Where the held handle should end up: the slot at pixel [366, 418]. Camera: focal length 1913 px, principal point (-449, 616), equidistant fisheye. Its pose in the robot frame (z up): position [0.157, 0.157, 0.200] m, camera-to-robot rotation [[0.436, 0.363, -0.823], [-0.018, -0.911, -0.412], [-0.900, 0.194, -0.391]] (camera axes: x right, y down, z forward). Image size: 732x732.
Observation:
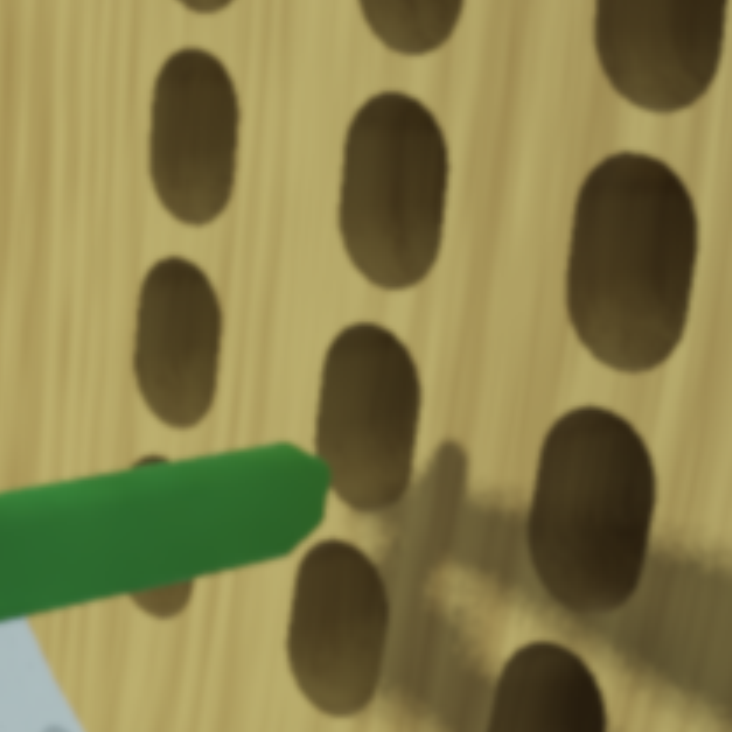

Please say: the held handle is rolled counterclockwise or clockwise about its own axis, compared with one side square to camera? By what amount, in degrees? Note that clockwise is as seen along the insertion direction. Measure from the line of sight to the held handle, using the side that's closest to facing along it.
28 degrees clockwise
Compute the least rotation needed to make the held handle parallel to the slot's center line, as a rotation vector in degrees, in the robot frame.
[1, 0, 0]
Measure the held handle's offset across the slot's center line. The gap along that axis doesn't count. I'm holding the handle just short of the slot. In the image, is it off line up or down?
down
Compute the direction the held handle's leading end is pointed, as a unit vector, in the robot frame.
[0.00, -0.02, -1.00]
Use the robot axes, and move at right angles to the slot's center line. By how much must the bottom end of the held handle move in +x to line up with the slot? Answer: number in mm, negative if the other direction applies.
-11
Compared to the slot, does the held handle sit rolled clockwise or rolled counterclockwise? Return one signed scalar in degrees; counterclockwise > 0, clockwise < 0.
0
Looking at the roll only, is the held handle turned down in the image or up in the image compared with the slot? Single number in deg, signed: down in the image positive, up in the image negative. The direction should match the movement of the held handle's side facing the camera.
0
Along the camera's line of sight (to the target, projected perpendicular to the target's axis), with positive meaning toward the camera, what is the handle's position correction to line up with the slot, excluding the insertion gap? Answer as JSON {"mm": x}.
{"mm": -10}
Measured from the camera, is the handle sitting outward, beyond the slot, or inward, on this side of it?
Inward
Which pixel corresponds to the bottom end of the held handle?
(316, 493)
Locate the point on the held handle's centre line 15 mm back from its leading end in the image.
(181, 520)
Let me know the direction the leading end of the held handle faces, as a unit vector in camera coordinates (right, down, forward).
[0.90, -0.17, 0.40]
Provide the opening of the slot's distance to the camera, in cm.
17.5 cm
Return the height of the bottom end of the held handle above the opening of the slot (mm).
19
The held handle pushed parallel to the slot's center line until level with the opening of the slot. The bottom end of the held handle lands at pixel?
(464, 458)
